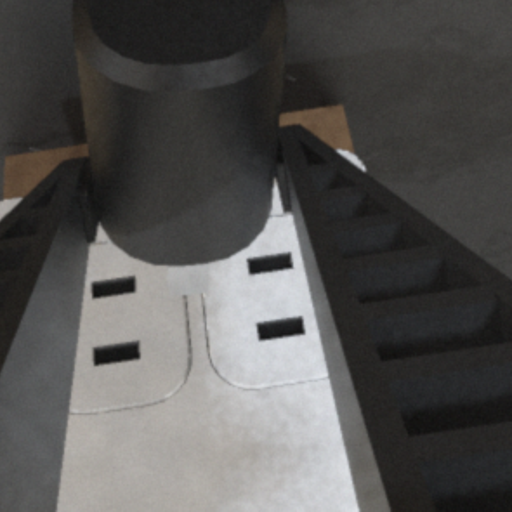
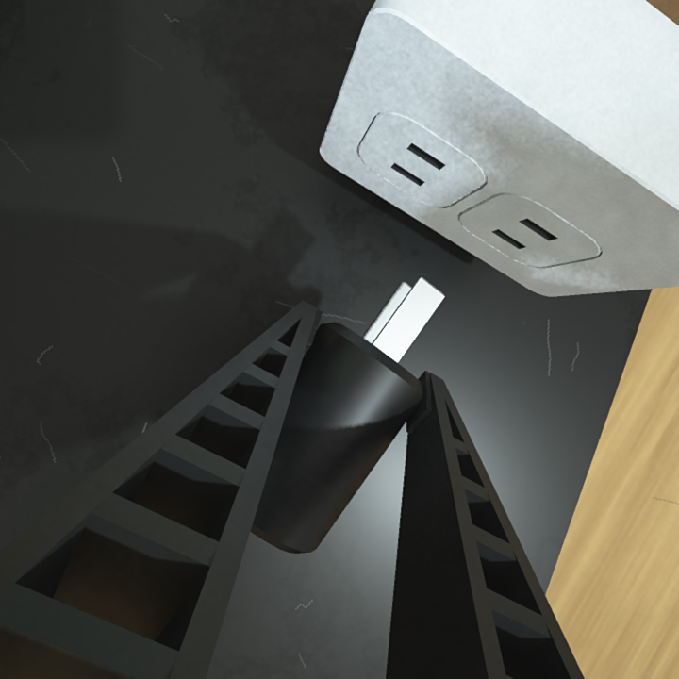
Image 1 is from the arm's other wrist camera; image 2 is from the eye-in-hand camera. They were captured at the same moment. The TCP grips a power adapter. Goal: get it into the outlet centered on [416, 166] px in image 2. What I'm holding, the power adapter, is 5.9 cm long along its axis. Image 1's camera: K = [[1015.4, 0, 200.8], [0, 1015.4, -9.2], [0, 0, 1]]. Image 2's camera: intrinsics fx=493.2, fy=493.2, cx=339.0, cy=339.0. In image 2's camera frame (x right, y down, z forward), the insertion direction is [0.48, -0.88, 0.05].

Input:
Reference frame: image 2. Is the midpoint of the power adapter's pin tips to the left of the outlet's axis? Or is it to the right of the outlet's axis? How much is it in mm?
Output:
right, 13.9 mm
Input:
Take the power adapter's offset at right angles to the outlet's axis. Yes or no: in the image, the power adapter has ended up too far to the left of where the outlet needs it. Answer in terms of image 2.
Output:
No
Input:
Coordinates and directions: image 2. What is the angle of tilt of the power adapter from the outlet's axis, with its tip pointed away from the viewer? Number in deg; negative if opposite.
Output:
1
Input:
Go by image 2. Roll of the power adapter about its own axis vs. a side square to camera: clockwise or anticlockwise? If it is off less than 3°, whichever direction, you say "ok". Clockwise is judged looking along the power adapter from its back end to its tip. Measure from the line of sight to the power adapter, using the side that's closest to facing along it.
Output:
clockwise
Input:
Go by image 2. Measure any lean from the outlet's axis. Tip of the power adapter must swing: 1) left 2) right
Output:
1
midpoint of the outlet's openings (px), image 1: x=275, y=295
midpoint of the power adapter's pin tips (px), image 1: x=184, y=255
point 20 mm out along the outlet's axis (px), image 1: x=266, y=237
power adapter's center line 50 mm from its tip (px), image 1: x=180, y=46
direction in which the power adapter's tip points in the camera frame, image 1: [0.00, 0.71, 0.70]
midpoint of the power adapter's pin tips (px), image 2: x=422, y=287
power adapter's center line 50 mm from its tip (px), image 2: x=285, y=479
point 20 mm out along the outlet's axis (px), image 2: x=372, y=245
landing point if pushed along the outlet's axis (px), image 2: x=472, y=195
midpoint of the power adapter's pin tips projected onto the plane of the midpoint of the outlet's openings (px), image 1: x=201, y=321
